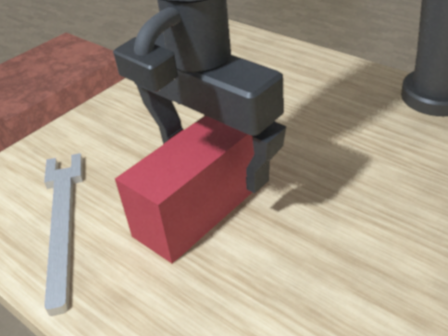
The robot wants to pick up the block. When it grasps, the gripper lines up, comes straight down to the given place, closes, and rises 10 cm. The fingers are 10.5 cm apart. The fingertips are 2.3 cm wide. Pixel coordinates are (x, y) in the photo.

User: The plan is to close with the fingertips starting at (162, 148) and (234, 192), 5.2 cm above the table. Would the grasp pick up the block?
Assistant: Yes
